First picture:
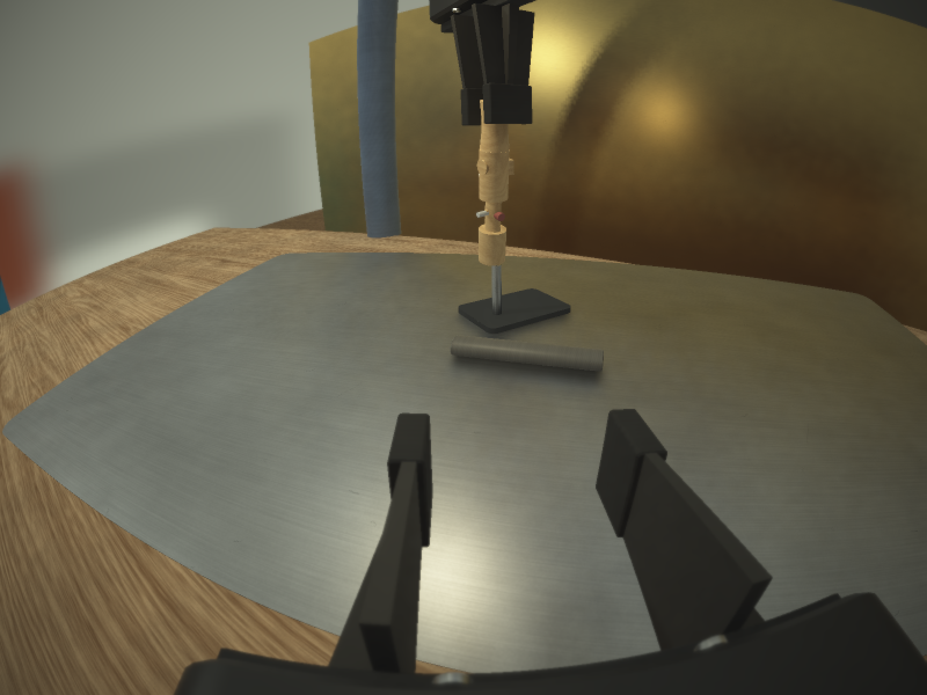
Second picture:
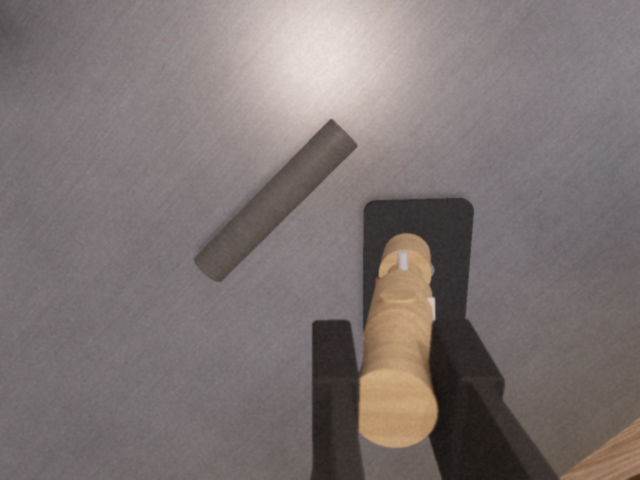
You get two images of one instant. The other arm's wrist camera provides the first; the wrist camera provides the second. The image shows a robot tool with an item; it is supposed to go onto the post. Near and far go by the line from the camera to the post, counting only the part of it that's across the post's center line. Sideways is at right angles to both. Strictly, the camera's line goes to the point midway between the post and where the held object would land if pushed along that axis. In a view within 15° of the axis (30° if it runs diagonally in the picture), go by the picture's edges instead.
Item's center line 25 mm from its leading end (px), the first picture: (492, 223)
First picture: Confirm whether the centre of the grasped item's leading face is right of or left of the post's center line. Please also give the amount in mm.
3 mm left
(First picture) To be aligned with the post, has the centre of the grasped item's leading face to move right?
Yes
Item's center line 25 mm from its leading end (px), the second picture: (404, 278)
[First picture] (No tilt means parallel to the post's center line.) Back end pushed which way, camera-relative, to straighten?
Away from the camera.
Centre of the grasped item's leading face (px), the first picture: (491, 259)
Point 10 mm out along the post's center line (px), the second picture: (431, 281)
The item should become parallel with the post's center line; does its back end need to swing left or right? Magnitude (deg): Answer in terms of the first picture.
2° left
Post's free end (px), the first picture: (496, 264)
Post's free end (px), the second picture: (426, 270)
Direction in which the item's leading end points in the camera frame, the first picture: [0.01, 0.77, 0.64]
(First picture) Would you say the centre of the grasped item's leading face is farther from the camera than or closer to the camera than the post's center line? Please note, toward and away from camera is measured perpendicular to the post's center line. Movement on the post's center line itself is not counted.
Closer
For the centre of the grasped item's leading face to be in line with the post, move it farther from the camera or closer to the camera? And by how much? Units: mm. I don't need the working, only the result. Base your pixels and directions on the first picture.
12 mm farther
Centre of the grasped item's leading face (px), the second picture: (406, 255)
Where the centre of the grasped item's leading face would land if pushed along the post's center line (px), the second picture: (403, 248)
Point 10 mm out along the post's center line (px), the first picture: (496, 249)
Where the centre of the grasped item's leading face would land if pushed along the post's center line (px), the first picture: (491, 270)
